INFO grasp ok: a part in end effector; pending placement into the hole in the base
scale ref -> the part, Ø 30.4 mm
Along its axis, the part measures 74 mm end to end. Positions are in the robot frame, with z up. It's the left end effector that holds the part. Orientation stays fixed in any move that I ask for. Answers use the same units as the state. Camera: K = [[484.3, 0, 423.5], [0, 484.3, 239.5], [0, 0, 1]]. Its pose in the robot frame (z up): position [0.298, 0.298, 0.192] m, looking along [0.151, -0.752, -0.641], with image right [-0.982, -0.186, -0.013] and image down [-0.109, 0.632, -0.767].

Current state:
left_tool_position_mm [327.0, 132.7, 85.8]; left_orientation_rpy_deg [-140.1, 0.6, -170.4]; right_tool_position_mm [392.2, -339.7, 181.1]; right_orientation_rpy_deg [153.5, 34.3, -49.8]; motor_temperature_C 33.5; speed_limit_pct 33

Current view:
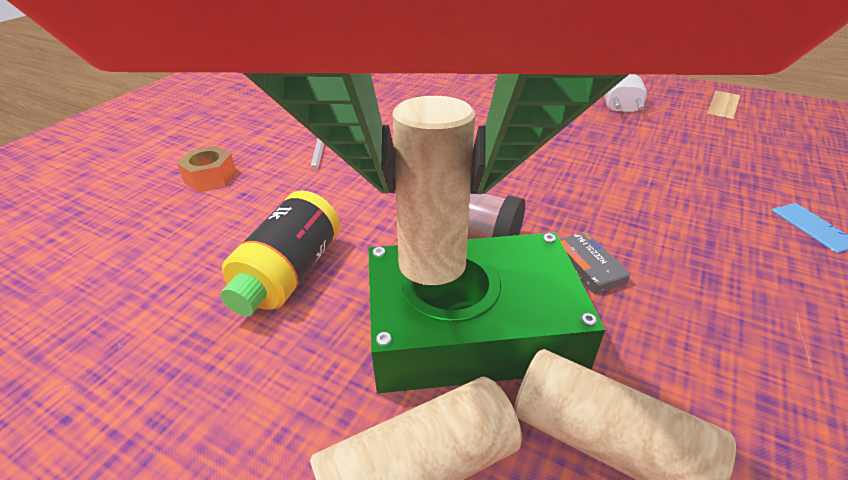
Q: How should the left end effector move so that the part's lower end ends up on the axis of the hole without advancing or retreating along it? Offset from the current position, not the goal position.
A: [-8.7, -0.9, 0.0]

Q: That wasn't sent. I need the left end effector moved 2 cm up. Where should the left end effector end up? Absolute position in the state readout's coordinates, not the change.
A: [327.0, 132.7, 105.8]
